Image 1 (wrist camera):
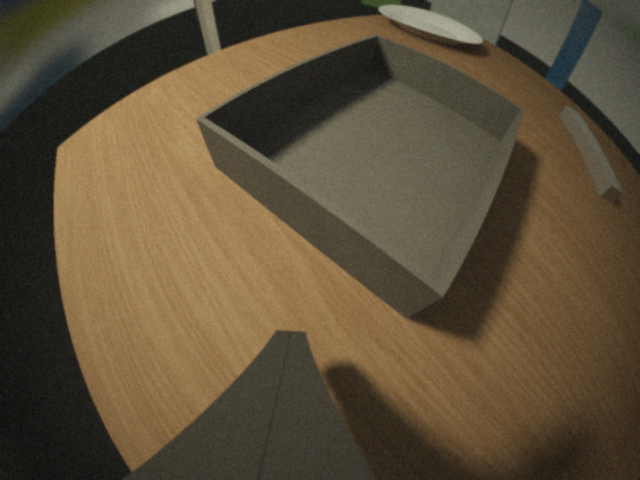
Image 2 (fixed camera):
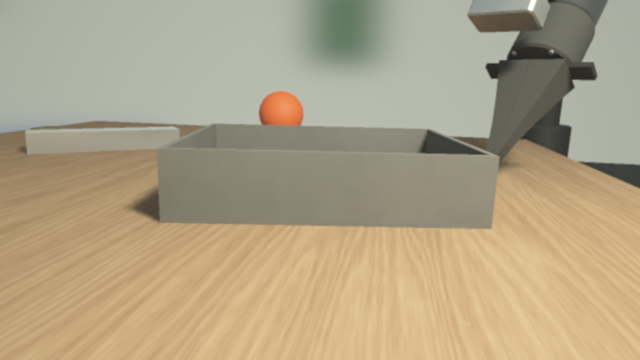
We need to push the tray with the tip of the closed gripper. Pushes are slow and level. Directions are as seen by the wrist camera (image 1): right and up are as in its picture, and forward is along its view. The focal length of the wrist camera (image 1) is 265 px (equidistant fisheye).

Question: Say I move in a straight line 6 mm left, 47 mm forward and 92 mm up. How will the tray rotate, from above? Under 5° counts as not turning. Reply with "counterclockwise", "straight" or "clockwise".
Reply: clockwise

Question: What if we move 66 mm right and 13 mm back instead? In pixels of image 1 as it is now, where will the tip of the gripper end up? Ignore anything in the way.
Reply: [453, 342]

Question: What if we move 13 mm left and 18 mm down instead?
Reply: [264, 374]
